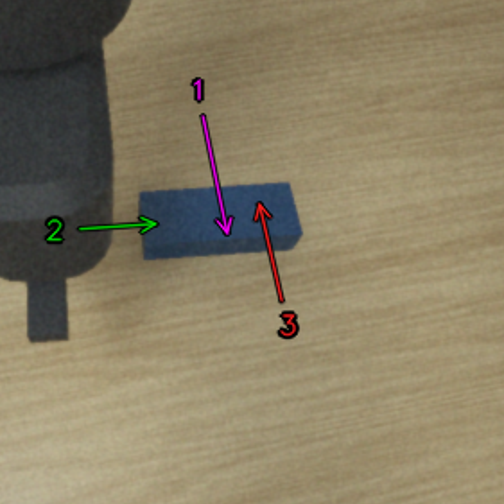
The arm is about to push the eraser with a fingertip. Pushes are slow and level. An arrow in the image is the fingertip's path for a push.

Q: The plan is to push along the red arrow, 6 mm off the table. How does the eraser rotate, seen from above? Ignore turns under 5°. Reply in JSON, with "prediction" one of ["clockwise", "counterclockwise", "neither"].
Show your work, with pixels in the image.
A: The push goes from [281, 301] to [259, 204].
In the image, it goes mostly up.
The center of mass is at [216, 221].
The push's line passes right of the center of mass.
Pushing up, right of the center of mass, turns it counterclockwise.
Answer: {"prediction": "counterclockwise"}
